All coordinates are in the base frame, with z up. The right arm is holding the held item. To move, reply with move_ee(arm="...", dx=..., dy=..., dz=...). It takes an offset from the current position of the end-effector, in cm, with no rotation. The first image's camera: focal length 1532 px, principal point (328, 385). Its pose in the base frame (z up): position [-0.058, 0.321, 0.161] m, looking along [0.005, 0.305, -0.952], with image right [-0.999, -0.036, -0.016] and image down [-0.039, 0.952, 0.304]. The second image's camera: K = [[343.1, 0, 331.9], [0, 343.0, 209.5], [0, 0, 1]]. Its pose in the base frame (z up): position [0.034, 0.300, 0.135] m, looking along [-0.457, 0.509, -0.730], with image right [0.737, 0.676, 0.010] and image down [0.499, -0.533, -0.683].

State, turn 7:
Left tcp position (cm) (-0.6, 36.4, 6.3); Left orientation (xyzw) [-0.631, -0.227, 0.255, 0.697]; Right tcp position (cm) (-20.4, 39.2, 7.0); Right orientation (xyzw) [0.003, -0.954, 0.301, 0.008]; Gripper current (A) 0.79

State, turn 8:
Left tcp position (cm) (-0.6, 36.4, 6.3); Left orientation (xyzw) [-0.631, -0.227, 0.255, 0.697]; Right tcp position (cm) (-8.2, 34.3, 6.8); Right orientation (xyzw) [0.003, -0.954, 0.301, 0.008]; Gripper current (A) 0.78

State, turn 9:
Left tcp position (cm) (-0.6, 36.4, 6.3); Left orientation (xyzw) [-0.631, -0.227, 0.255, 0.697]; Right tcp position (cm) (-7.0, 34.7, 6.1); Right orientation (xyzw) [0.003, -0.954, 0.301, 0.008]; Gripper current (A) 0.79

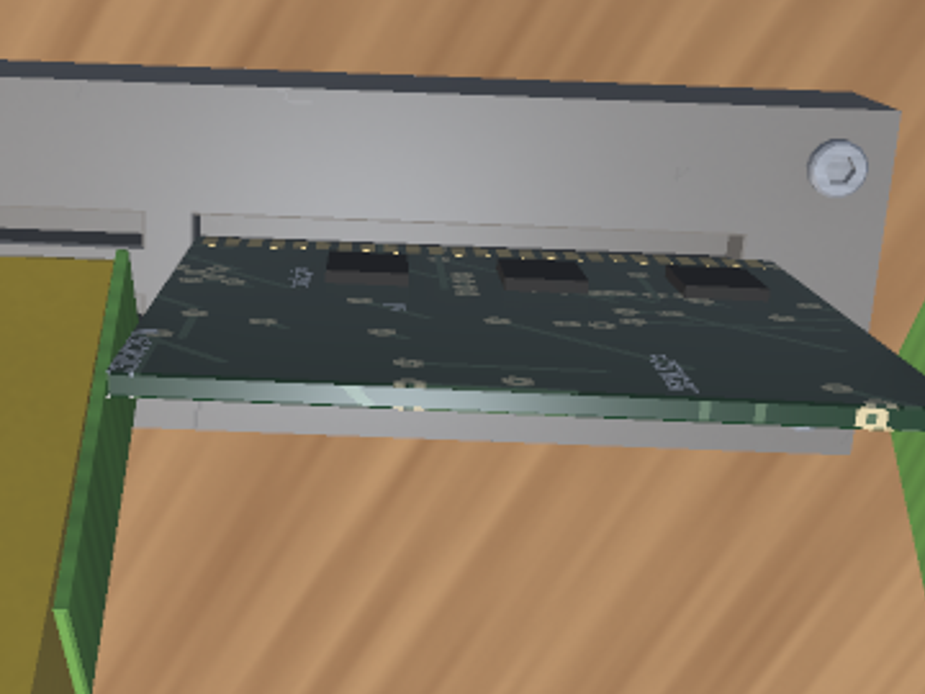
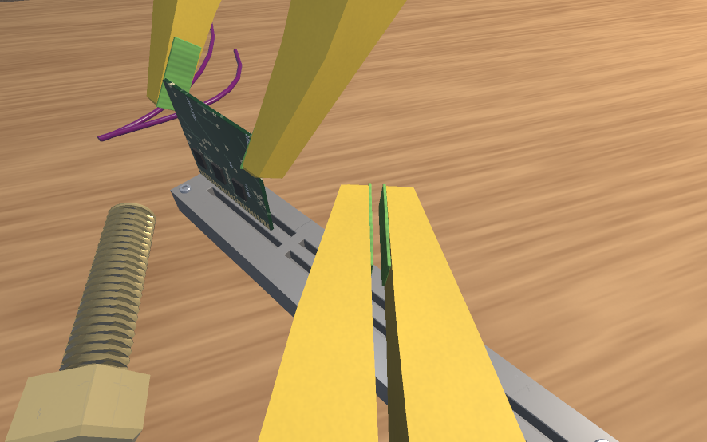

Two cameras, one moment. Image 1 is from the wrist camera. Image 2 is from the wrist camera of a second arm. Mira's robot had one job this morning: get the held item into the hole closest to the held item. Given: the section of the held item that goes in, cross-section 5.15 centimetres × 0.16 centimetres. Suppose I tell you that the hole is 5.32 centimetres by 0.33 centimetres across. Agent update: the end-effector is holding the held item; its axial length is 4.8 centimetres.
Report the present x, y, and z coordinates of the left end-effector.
(-0.6, 36.4, 6.3)

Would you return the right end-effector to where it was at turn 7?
move_ee(arm="right", dx=-13.4, dy=4.5, dz=0.9)

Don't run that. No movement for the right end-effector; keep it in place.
move_ee(arm="right", dx=0.0, dy=0.0, dz=0.0)

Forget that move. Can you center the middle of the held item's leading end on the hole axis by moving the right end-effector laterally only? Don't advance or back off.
move_ee(arm="right", dx=0.0, dy=0.1, dz=0.0)
